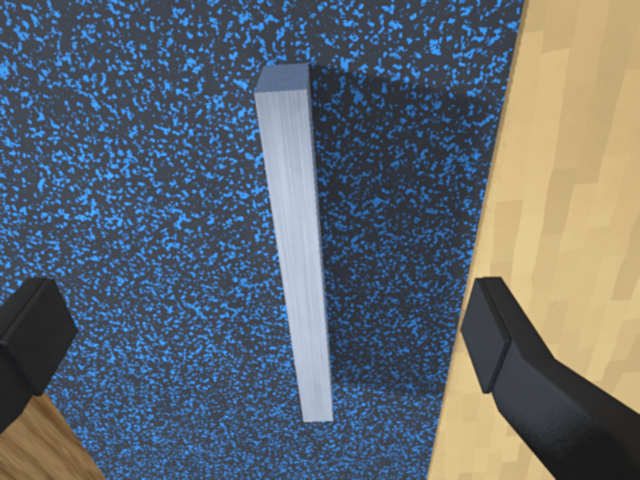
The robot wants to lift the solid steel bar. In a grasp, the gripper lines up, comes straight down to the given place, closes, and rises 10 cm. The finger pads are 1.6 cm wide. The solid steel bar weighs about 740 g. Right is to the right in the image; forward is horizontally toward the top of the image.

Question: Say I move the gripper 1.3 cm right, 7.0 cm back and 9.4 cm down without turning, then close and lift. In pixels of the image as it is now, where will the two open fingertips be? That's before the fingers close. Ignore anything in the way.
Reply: (233, 271) and (409, 270)

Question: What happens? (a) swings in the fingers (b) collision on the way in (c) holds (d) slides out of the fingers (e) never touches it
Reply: c

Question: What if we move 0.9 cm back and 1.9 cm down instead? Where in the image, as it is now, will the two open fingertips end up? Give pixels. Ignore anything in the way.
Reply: (113, 279) and (439, 278)

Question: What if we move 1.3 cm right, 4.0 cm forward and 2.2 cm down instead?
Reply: (113, 76) and (539, 77)

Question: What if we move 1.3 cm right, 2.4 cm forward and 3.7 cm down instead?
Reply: (156, 126) and (497, 127)
